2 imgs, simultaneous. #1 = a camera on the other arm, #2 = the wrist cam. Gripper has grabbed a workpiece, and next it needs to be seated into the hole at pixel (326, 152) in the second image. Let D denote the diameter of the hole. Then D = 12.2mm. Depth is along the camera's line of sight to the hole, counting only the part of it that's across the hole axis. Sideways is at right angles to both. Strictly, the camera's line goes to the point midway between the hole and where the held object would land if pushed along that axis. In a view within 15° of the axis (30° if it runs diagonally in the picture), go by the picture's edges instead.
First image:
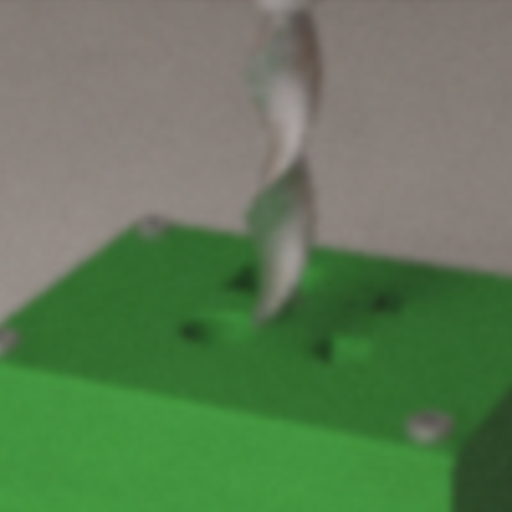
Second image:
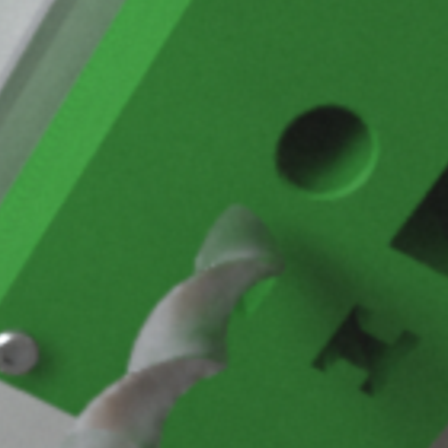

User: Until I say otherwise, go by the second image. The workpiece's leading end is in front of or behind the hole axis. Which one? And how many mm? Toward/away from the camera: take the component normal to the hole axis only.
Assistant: 5 mm behind

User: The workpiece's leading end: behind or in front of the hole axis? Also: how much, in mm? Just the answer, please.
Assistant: 5 mm behind

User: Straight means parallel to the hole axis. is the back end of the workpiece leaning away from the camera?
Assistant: no

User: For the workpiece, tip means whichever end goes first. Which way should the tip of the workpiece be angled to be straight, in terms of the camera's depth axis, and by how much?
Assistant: Toward the camera, 8.9°

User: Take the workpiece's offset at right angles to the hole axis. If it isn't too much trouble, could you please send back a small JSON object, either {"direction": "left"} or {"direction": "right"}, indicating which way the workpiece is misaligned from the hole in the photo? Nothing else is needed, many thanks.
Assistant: {"direction": "left"}

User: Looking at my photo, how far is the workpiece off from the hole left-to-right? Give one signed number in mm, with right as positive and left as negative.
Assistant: -12 mm
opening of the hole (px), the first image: (218, 327)
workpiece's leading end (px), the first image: (278, 311)
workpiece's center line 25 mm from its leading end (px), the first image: (280, 195)
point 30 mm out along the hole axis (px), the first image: (215, 157)
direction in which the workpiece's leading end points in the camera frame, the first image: [0.10, 0.64, 0.76]
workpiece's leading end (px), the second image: (254, 239)
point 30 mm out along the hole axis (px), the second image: (365, 251)
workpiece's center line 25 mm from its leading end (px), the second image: (202, 319)
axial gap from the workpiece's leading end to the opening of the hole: 7 mm
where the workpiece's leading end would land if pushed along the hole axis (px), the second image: (248, 217)
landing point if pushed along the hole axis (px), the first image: (278, 349)
